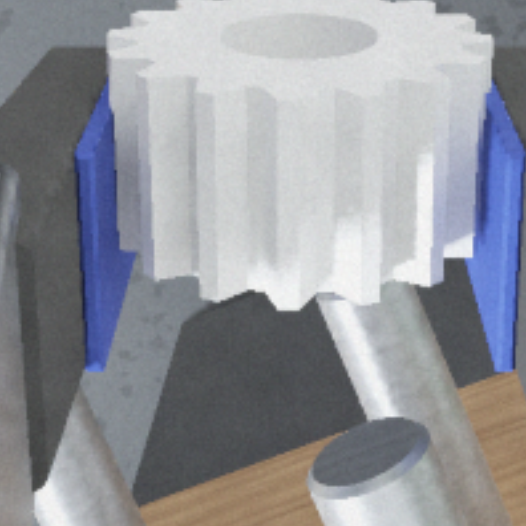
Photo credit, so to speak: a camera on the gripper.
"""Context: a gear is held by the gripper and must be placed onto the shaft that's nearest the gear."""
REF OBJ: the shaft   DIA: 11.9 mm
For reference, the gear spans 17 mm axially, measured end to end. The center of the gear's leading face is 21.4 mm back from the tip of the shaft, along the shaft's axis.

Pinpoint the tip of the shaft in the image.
[364, 450]

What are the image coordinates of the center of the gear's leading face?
[299, 218]

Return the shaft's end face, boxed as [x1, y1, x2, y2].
[311, 416, 418, 486]

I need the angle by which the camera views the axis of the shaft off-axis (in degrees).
64 deg

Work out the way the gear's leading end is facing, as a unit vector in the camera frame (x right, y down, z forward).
[0.00, 0.96, 0.28]

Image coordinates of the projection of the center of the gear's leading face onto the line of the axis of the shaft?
[274, 239]

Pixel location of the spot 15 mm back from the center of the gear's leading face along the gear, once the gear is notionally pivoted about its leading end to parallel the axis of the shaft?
[234, 66]

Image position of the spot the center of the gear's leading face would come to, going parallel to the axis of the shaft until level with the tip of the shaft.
[387, 425]

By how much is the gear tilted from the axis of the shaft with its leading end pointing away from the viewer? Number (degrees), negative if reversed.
11

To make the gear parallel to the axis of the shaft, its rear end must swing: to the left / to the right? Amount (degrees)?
left, 21 deg

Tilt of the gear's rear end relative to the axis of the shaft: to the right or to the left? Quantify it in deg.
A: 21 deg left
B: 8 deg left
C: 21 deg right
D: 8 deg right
C

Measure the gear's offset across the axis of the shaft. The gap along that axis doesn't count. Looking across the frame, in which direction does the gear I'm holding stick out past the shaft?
To the right.
